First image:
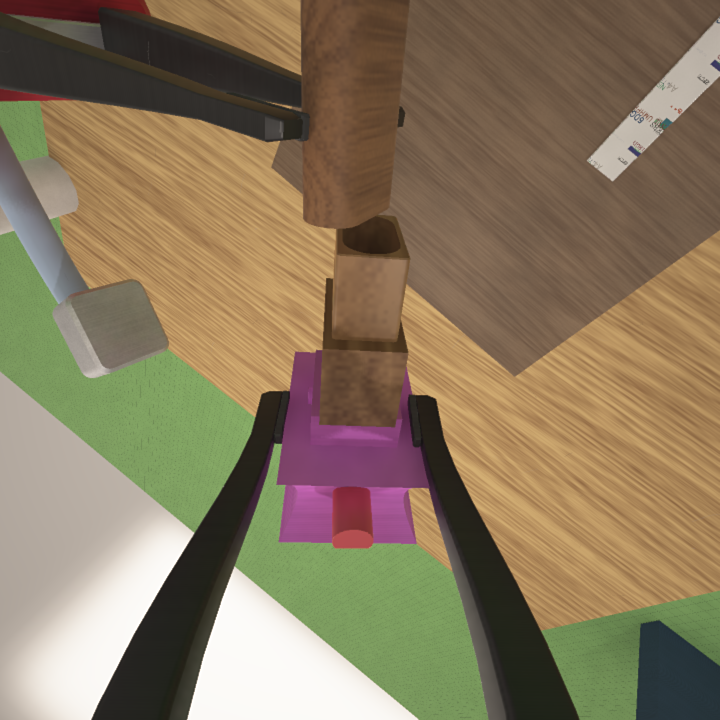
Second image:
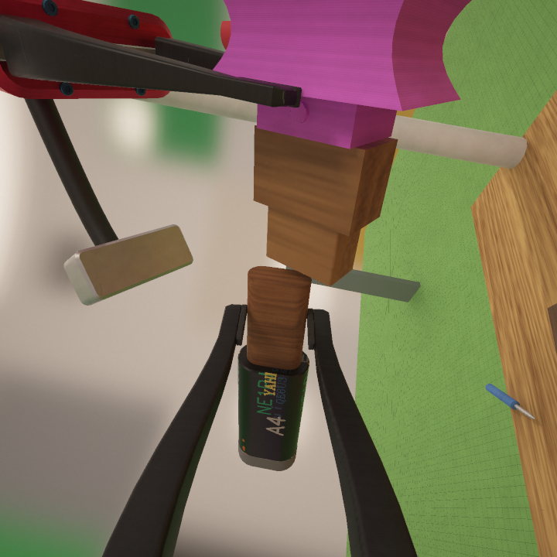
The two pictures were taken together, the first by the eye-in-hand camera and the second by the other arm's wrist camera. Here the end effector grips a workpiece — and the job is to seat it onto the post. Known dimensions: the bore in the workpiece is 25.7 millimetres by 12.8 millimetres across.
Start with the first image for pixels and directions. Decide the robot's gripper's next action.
Twist the workpiece 31° counterclockwise, as seen from its back end. Shift the workpiece 4.9 mm left and 8.9 mm towards the camera. Then push it straight on.
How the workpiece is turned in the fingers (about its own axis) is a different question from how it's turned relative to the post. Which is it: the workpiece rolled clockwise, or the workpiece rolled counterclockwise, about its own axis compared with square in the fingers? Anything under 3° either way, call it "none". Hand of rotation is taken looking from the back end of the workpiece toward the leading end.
none
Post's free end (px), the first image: [348, 211]
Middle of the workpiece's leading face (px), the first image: [370, 232]
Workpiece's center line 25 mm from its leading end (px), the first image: [360, 325]
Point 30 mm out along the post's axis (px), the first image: [342, 335]
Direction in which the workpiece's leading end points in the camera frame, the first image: [0.08, -0.81, -0.58]
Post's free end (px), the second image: [279, 275]
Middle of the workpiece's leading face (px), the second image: [308, 262]
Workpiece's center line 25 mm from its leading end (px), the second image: [316, 195]
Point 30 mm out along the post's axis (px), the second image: [285, 198]
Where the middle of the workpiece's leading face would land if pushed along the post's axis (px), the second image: [306, 278]
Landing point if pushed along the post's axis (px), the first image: [372, 201]
